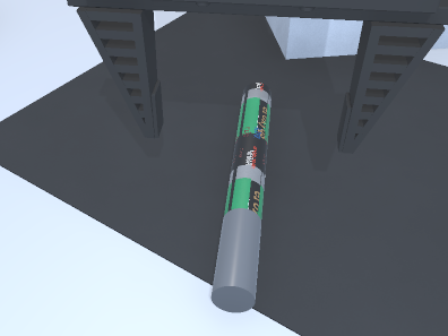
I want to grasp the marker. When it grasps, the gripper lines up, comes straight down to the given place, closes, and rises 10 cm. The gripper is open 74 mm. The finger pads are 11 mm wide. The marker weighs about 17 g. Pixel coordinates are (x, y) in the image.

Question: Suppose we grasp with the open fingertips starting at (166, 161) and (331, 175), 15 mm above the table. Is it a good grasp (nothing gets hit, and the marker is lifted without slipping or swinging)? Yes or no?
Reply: No
